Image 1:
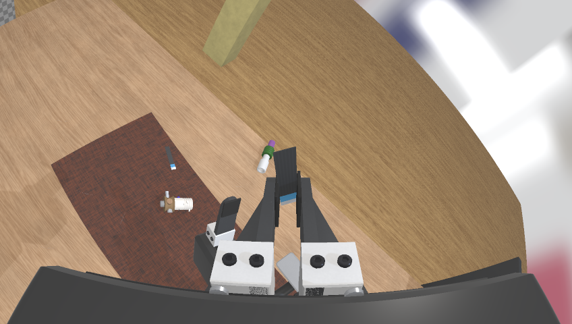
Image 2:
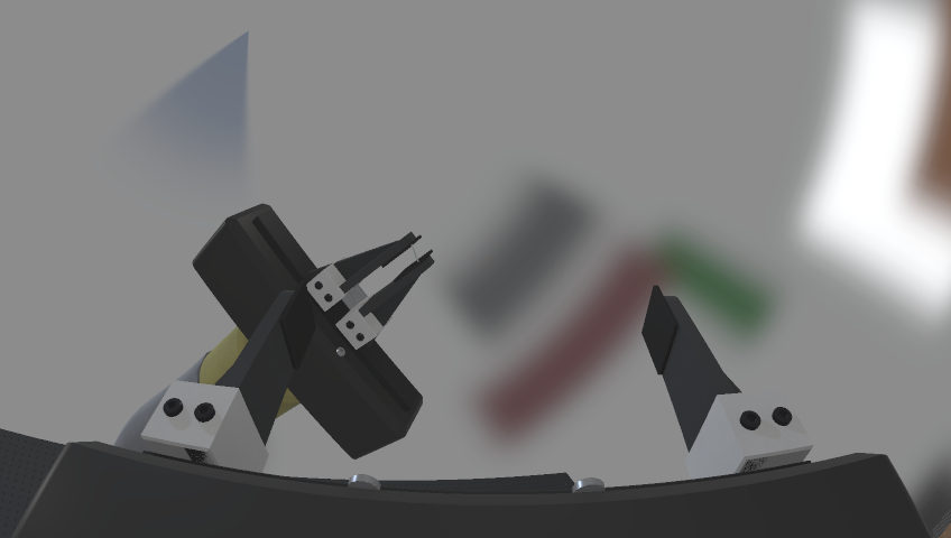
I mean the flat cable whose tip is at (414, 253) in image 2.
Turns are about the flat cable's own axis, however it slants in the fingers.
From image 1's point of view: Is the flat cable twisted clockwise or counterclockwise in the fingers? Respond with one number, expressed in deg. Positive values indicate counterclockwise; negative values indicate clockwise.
17
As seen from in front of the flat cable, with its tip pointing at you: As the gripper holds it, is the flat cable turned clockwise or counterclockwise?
clockwise
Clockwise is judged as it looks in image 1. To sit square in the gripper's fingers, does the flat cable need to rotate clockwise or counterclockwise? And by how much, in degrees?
17° clockwise
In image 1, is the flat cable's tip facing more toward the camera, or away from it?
away
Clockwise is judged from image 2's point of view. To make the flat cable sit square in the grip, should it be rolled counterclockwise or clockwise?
counterclockwise
